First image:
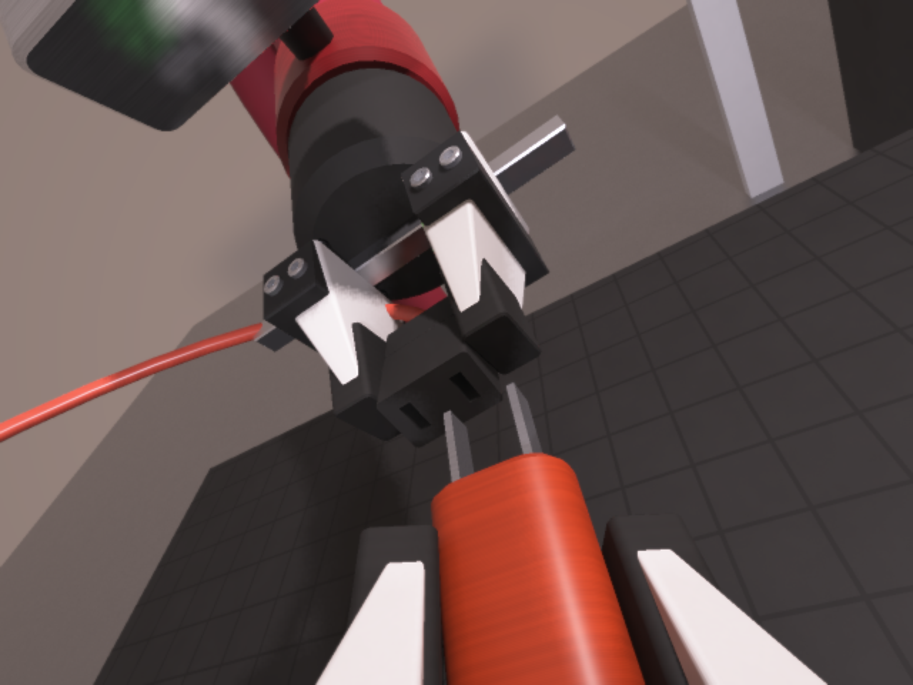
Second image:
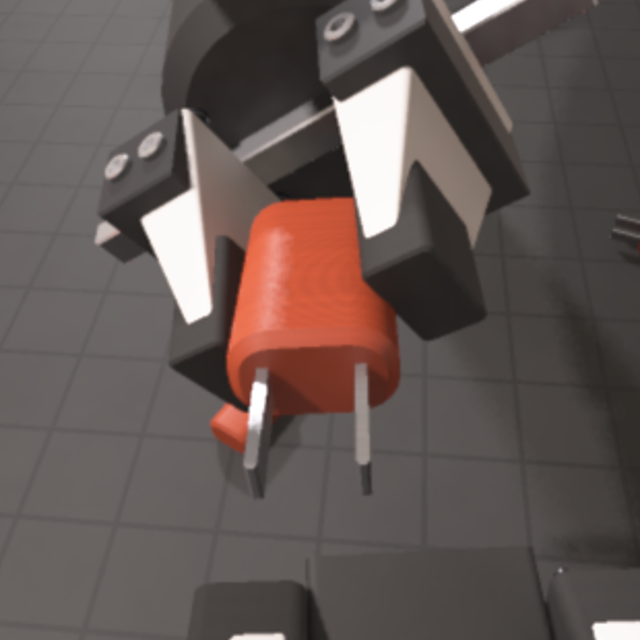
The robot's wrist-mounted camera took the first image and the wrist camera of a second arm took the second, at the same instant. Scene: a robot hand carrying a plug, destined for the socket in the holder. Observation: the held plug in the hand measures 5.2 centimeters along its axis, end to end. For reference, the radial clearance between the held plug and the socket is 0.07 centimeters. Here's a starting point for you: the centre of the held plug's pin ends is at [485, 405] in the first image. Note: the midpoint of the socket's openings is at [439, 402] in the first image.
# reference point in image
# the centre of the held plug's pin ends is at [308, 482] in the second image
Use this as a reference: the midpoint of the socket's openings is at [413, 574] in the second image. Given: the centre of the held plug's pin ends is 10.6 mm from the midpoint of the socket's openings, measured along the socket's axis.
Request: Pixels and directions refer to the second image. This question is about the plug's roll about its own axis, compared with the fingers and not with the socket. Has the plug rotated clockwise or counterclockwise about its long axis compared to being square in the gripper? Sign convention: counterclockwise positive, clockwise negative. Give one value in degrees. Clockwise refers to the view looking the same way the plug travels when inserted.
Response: +28

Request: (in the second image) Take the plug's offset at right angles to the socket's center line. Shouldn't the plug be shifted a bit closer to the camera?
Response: No

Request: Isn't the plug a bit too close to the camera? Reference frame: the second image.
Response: Yes

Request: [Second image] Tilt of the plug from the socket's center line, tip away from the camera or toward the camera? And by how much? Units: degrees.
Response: Toward, 14°

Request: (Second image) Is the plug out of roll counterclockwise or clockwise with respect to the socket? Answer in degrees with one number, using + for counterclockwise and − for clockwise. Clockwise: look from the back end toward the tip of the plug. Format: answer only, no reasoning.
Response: -5

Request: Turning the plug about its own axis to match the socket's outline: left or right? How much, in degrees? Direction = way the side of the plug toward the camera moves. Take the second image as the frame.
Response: Right, 5°

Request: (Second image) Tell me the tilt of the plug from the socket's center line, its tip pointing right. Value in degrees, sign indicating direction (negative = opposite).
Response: -3

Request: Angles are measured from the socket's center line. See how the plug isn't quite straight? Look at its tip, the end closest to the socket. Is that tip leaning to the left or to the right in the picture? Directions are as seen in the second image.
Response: Left
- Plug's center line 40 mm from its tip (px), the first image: [536, 655]
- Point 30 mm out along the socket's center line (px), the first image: [442, 519]
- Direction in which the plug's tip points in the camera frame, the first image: [-0.12, -0.69, 0.72]
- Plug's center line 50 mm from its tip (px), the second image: [320, 240]
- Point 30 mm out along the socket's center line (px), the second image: [385, 344]
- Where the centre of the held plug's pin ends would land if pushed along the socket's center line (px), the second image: [312, 576]
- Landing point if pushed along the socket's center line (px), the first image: [480, 373]

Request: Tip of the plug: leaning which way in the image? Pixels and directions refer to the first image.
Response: Left
